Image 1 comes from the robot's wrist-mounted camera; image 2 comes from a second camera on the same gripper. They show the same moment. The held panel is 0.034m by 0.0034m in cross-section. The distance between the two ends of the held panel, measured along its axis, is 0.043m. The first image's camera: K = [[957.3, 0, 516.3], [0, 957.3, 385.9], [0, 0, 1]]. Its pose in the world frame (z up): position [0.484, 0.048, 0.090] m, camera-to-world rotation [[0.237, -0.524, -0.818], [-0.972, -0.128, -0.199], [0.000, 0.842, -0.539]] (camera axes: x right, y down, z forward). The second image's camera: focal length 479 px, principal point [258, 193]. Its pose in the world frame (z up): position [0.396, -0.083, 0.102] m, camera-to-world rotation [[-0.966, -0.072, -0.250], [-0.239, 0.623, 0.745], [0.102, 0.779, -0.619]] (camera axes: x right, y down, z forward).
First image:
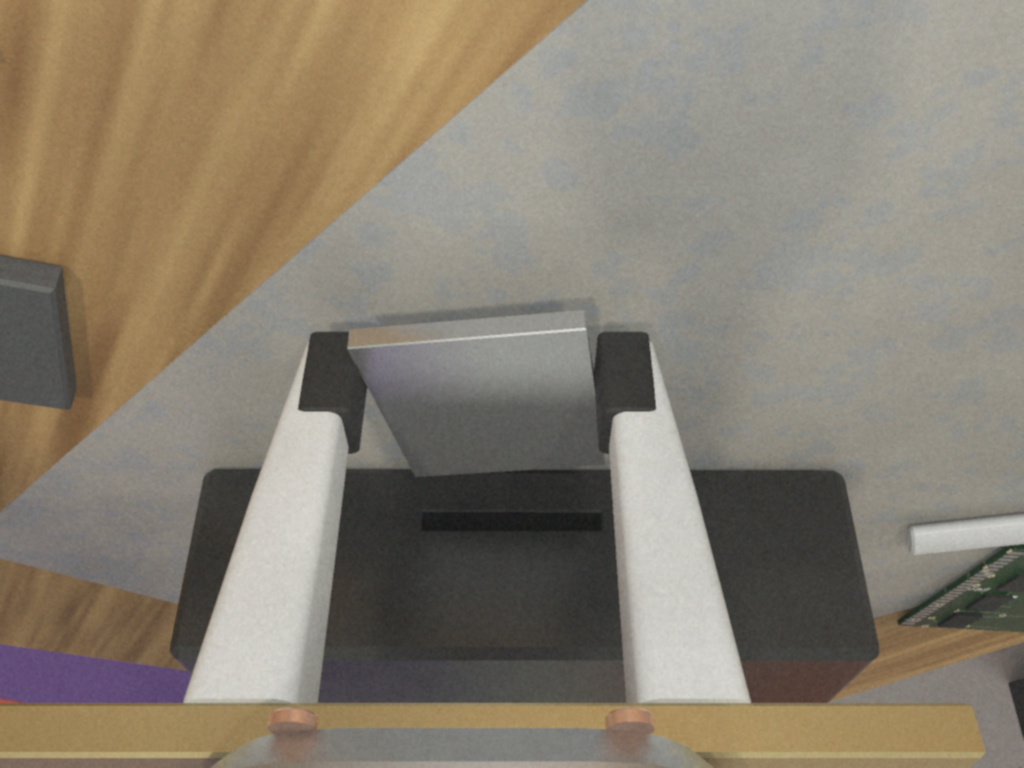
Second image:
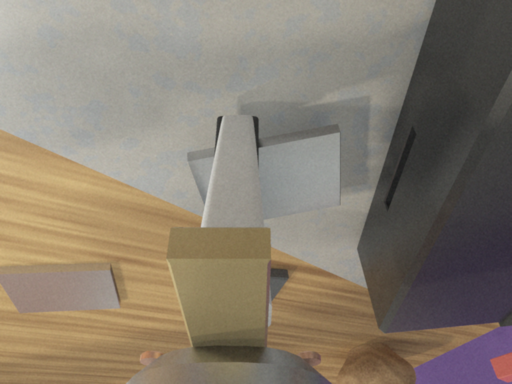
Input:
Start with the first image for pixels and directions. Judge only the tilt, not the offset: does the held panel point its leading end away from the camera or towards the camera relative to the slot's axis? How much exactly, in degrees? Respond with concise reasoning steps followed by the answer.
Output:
Leading end at [509, 462]
30 mm back along its center line: [480, 375]
If it were straight, that would be at [509, 369]
The difference has a component of 4.5 px towards the camera
At about 5.49 px/mm, that's 4.5 / 5.49 = 0.8 mm
Its tail end leans asin(0.8 / 30) = 2° that way, so its leading end points away from the camera
Answer: Away, 2°
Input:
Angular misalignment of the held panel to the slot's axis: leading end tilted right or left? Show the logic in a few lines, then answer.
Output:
Leading end at [509, 462]
30 mm back along its center line: [480, 375]
If it were straight, that would be at [509, 369]
The difference has a component of 28.5 px left
At about 6.58 px/mm, that's 28.5 / 6.58 = 4.3 mm
Its tail end leans asin(4.3 / 30) = 8° that way, so its leading end points right
Answer: Right
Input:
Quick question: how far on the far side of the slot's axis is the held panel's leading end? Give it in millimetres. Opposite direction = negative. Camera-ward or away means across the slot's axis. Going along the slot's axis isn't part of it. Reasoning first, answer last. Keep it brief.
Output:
The first image: leading end at [509, 462], slot at [511, 520]
The second image: leading end at [339, 168], slot at [398, 171]
Let g be the gap along the axis, d the offset away from the first image's camera, and s the offset to the right in the first image
s ≈ -0.4 mm
In the first image it looks 10.2 mm out along the axis: 0.42 g + 0.91 d = 10.2
In the second image it looks 16.9 mm out along the axis: 0.94 g + 0.22 d - 0.27 s = 16.9
Solving: g = 17.1 mm, d = 3.3 mm
Answer: 3.3
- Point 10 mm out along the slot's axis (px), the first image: [511, 497]
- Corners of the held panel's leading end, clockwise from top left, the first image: [416, 460], [604, 448], [605, 465], [415, 477]
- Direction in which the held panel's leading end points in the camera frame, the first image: [0.14, 0.51, 0.85]
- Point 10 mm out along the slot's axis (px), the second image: [365, 173]
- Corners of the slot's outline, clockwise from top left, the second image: [411, 124], [415, 134], [387, 210], [384, 201]
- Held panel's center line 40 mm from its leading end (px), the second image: [209, 192]
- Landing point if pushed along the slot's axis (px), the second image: [394, 164]
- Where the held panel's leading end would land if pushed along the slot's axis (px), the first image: [509, 504]
